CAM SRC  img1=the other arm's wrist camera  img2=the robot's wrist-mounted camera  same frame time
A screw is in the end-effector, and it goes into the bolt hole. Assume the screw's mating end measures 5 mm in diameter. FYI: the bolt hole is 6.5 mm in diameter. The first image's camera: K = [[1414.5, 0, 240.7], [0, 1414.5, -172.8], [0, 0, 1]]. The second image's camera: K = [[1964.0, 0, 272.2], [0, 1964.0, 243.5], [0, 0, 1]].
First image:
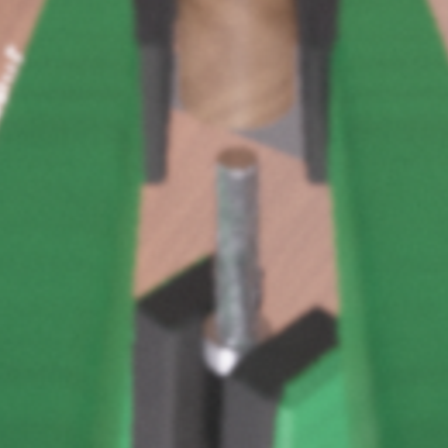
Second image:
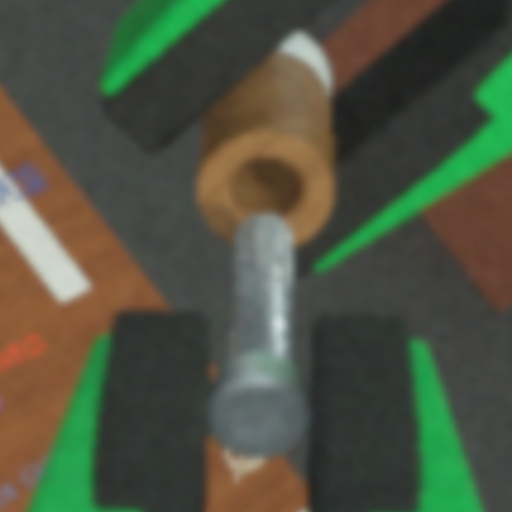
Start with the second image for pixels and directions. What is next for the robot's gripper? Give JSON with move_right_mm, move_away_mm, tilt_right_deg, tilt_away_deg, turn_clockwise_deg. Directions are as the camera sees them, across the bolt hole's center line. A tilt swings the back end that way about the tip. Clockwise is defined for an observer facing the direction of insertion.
{"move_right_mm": 0.0, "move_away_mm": -0.1, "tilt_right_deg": 0, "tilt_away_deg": 0, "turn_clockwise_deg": 0}
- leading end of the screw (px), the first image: [237, 158]
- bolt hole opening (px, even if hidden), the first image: [237, 96]
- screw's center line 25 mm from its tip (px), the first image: [238, 338]
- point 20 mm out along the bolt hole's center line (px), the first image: [237, 248]
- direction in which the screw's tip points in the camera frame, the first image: [0.00, -0.92, -0.39]
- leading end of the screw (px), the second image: [263, 237]
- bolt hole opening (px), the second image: [265, 192]
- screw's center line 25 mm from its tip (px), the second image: [259, 405]
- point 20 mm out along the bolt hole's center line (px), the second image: [262, 312]
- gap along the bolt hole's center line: 8 mm
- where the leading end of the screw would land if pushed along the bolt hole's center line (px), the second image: [265, 193]
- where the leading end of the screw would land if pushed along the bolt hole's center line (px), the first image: [237, 95]
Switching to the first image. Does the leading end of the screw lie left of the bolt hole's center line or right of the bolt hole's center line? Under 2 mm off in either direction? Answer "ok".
ok
